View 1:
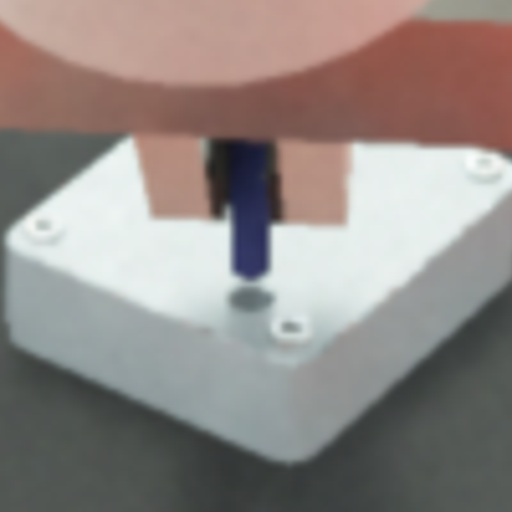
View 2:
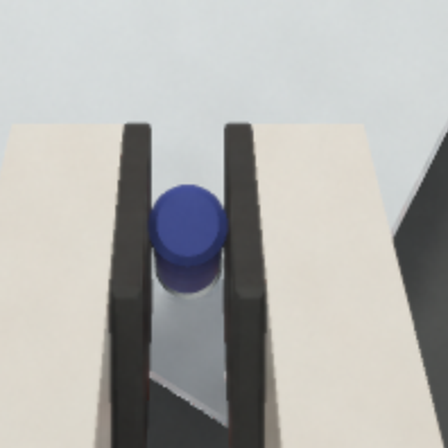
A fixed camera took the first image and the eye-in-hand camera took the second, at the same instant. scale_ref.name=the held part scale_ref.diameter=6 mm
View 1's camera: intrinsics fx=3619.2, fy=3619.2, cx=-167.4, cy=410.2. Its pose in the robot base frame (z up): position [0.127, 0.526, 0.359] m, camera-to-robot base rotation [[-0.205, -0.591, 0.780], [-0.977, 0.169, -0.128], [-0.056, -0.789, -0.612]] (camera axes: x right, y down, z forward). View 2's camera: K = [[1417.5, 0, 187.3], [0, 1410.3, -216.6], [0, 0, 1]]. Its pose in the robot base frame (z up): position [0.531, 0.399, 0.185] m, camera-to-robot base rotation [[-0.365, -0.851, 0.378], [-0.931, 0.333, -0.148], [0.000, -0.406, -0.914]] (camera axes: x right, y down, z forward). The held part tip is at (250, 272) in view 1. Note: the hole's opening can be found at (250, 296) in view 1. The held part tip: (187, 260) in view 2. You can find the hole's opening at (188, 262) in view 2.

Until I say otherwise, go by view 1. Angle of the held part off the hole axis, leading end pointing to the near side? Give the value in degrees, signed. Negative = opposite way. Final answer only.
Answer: 0
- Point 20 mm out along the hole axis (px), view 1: (252, 184)
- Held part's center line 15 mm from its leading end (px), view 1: (251, 187)
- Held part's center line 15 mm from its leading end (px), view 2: (187, 243)
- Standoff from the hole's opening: 4.6 mm
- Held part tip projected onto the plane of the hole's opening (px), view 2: (187, 265)
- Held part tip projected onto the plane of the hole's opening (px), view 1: (249, 297)
